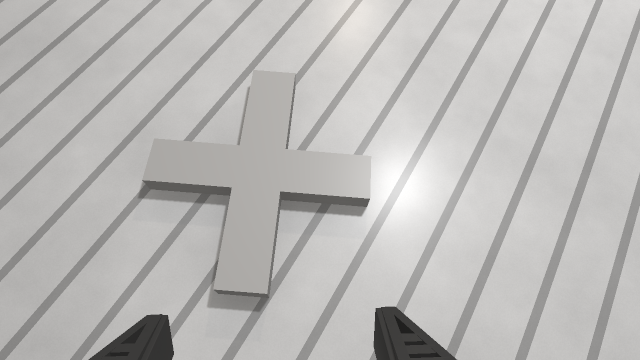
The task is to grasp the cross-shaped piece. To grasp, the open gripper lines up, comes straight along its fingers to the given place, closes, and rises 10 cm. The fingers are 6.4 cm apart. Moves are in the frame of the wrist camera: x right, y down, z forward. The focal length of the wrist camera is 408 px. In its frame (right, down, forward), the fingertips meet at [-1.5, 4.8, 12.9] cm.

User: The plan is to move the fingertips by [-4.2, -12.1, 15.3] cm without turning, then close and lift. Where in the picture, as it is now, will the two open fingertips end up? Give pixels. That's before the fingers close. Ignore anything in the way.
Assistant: [191, 75] and [285, 74]

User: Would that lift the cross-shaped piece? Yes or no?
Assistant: No

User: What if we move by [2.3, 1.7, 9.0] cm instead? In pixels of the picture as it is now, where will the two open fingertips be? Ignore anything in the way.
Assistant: [275, 301] and [394, 298]

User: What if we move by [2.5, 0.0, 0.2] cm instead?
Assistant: [253, 331] and [451, 324]
